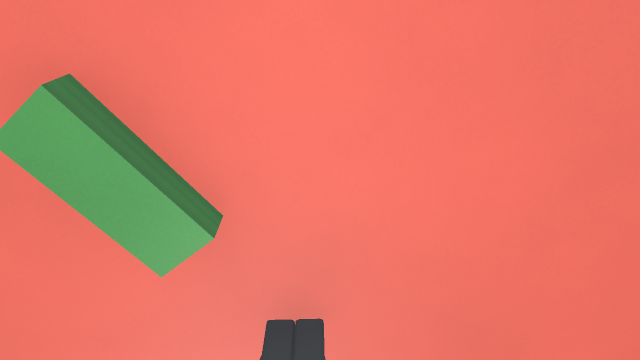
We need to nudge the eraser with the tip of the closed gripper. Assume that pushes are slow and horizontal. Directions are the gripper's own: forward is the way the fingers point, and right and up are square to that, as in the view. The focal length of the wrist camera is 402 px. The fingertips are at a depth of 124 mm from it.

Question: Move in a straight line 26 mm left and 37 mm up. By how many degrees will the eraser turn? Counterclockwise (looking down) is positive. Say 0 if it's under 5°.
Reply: 0

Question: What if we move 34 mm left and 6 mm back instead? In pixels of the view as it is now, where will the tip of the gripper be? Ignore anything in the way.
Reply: (181, 348)
